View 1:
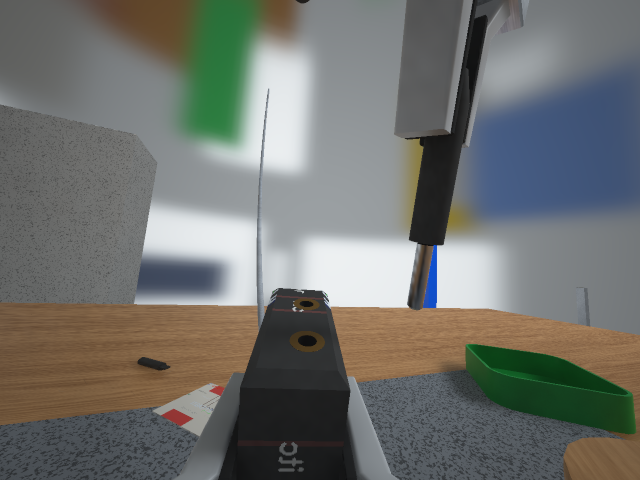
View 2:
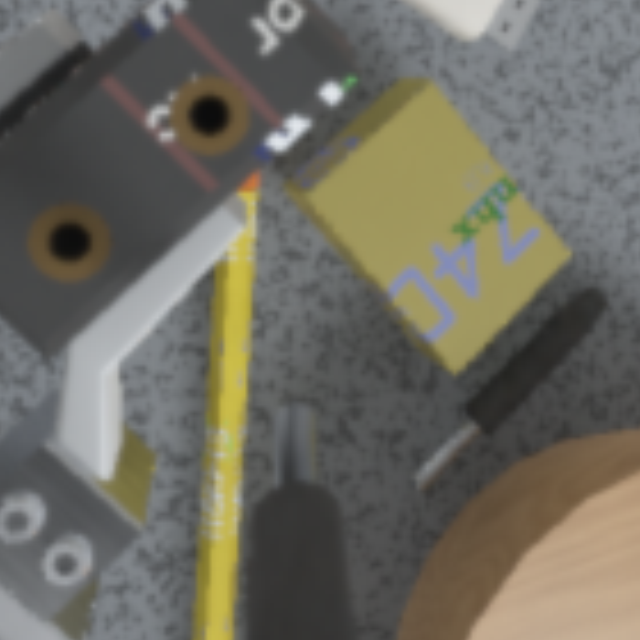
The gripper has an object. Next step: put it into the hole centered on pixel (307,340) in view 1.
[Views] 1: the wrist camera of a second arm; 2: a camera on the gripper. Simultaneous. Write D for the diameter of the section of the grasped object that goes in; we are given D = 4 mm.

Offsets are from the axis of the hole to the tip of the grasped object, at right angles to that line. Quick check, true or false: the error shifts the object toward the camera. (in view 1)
False
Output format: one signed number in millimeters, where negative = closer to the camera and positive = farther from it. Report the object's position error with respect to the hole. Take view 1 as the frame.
14.2
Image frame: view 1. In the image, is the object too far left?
No
